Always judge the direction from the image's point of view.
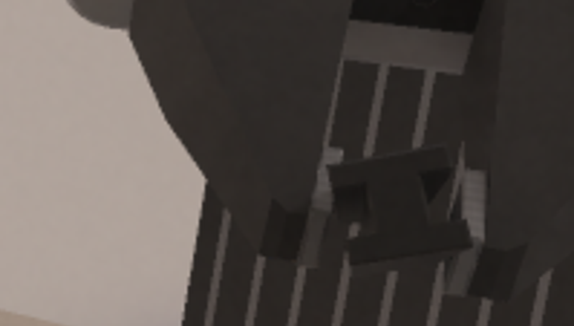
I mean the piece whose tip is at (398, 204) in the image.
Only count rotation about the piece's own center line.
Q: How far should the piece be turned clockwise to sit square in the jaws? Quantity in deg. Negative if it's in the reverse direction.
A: 23.0
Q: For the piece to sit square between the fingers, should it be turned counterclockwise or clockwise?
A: Clockwise
